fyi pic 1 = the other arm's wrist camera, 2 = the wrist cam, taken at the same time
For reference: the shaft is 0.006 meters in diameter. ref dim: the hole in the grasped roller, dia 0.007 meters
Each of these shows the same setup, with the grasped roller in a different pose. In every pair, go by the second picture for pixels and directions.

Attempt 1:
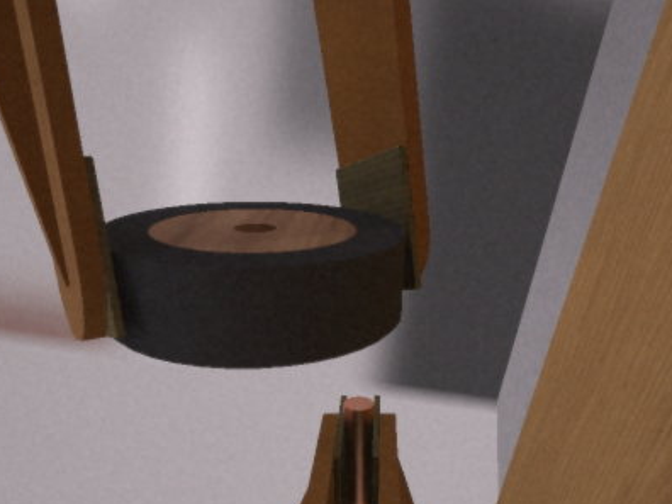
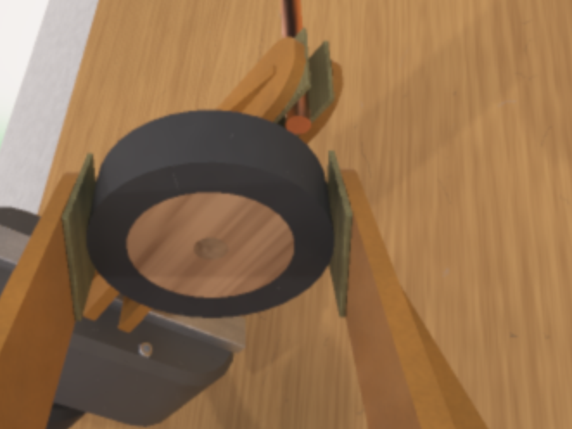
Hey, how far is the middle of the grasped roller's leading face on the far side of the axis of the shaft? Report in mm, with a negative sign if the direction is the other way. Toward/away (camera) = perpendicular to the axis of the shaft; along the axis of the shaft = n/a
-0.6
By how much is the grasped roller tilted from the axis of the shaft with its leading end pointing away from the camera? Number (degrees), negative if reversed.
0
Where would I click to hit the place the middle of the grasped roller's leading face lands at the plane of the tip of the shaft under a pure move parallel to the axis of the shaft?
(217, 122)

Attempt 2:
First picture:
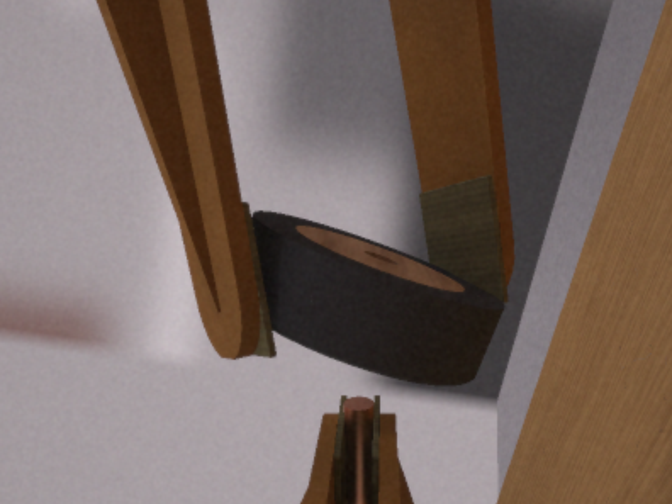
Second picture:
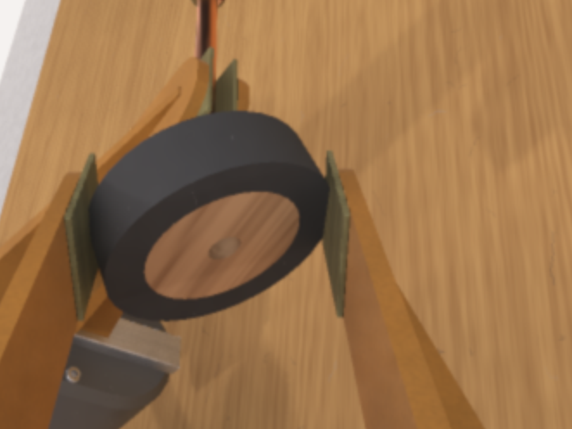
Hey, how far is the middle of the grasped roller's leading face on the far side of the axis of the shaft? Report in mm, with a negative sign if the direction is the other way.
-1.3
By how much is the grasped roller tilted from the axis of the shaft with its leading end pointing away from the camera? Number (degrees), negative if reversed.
-3
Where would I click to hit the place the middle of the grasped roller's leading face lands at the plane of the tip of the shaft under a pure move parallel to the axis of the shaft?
(201, 144)

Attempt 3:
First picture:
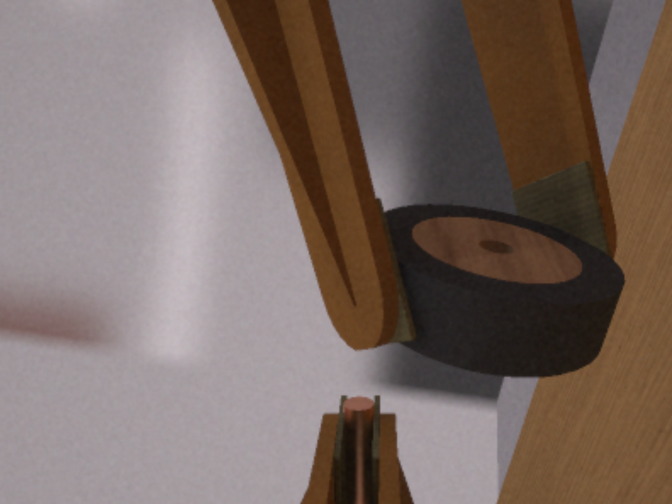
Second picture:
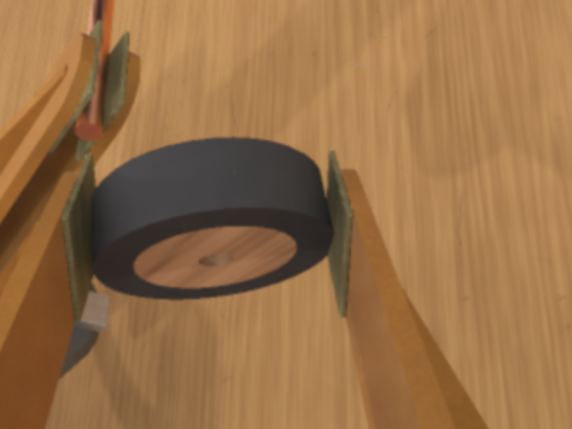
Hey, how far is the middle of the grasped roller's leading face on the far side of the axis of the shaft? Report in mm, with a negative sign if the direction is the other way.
1.7
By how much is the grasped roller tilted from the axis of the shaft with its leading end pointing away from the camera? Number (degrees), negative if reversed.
-10
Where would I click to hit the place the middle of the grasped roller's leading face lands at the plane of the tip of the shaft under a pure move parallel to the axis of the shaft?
(205, 140)
